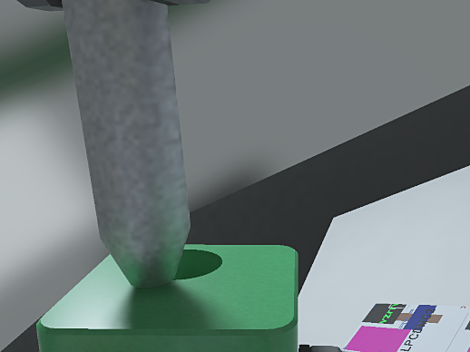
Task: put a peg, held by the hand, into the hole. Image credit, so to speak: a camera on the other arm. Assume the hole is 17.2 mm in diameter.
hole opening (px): (180, 263)
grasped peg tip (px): (152, 278)
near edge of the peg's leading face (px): (152, 287)
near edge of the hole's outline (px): (182, 279)
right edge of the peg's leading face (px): (175, 274)
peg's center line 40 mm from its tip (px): (122, 53)
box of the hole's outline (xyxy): [137, 249, 222, 280]
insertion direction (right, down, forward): [0.00, 0.97, 0.25]
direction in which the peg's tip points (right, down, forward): [0.04, 0.96, 0.27]
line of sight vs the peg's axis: 68°
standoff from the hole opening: 1.1 mm
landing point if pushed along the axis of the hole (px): (153, 283)
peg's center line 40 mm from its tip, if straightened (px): (135, 52)

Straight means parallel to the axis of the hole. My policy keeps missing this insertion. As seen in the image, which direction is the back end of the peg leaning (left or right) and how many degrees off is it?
Left, 3 degrees

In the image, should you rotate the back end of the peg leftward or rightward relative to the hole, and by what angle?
Rightward, 3°

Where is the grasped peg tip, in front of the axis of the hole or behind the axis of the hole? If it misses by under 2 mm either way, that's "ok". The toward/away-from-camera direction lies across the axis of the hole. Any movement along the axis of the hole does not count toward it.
in front

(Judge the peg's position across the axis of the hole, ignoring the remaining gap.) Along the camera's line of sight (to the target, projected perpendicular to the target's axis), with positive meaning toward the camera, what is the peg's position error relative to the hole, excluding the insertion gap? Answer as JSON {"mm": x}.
{"mm": 9.1}

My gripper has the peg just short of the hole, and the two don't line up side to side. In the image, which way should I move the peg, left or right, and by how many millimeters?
Right, 5.4 mm

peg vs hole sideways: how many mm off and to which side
5.4 mm, left
